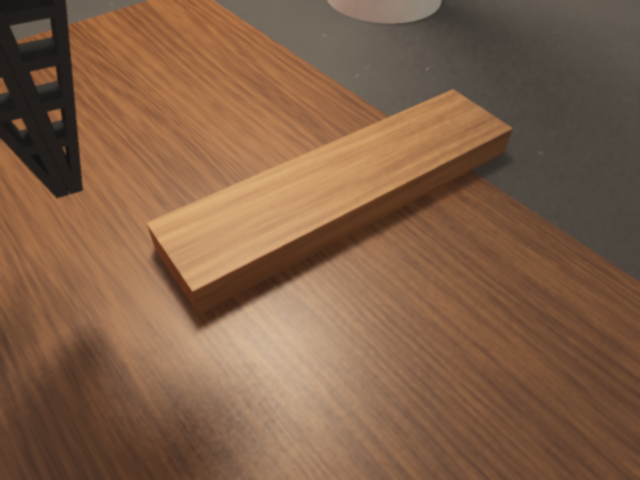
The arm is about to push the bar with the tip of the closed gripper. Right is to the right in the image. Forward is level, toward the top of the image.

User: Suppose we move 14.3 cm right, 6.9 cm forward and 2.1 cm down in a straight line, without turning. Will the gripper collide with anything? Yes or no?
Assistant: No
